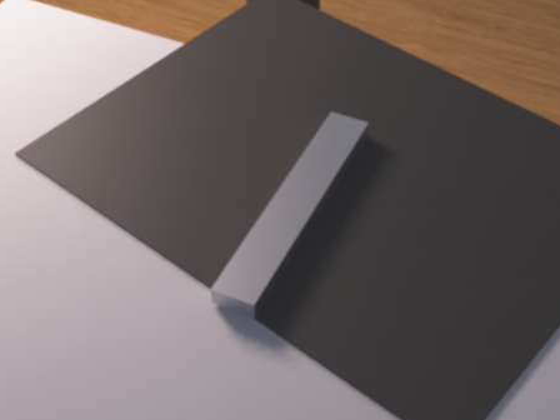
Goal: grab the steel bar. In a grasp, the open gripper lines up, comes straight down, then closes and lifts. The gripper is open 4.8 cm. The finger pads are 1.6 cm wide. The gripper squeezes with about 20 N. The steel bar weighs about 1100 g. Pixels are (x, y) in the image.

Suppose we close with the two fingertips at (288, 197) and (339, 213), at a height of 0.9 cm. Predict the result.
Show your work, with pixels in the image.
Way in: a finger hits the steel bar at (282, 197).
Answer: A finger hits the steel bar on the way in.
